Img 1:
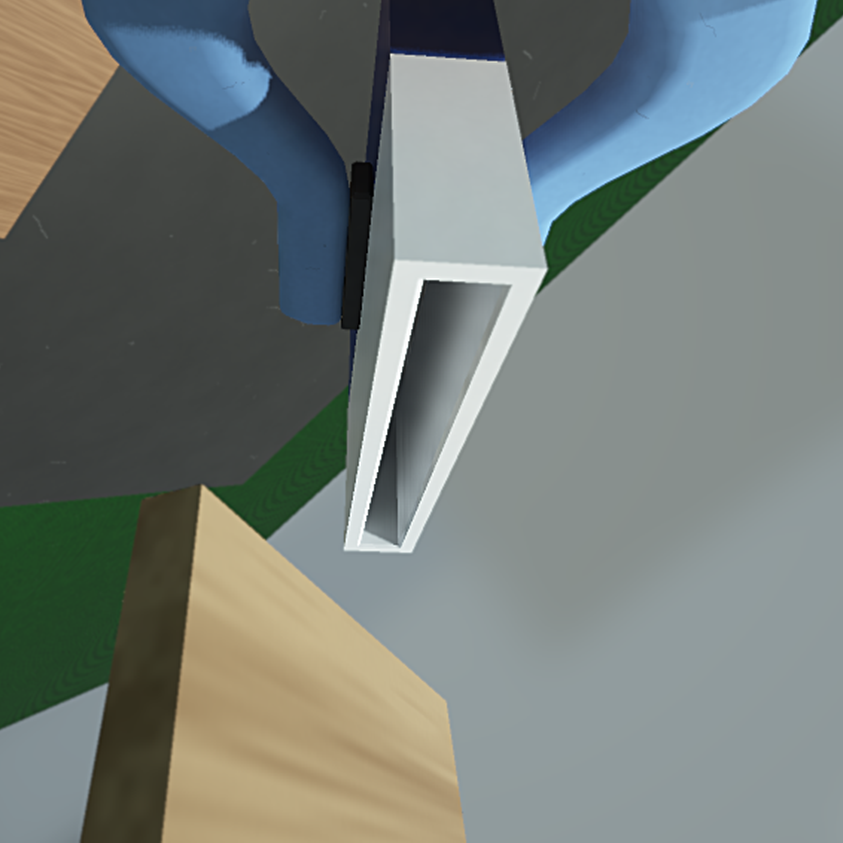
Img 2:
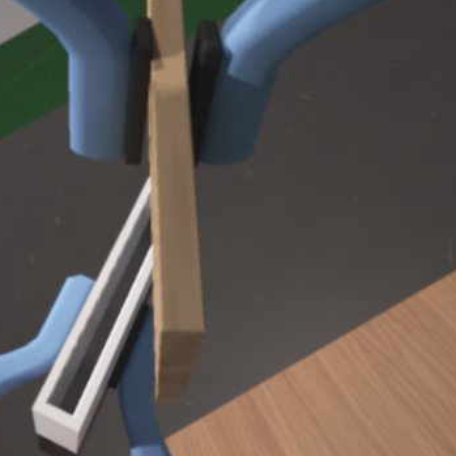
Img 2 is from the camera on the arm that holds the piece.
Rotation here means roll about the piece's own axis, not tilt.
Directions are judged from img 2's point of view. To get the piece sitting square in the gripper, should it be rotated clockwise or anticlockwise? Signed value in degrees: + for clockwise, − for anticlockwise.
1
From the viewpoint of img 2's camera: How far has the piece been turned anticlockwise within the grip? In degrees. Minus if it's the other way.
1
